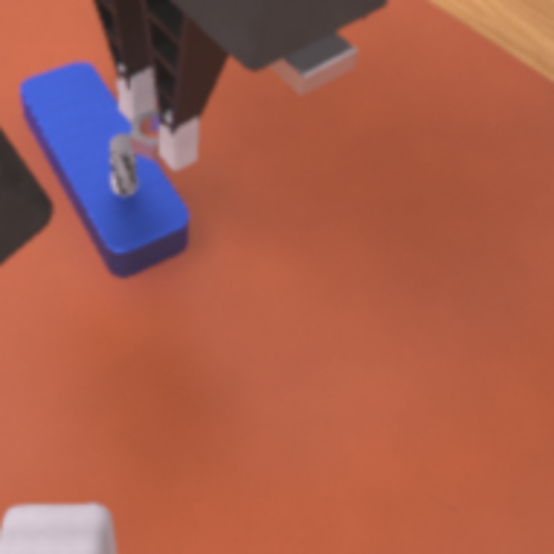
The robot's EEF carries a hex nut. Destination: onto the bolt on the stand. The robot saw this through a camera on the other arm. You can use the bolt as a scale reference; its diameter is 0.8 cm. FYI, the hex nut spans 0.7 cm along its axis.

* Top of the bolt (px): (122, 142)
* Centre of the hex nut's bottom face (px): (154, 142)
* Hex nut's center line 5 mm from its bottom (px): (153, 131)
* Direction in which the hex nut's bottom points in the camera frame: [-0.03, 0.74, 0.67]
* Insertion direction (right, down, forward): [-0.08, 0.74, 0.67]
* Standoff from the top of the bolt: 3 mm
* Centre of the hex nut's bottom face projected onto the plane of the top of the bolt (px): (154, 148)
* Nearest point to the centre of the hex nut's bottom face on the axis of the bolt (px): (122, 137)
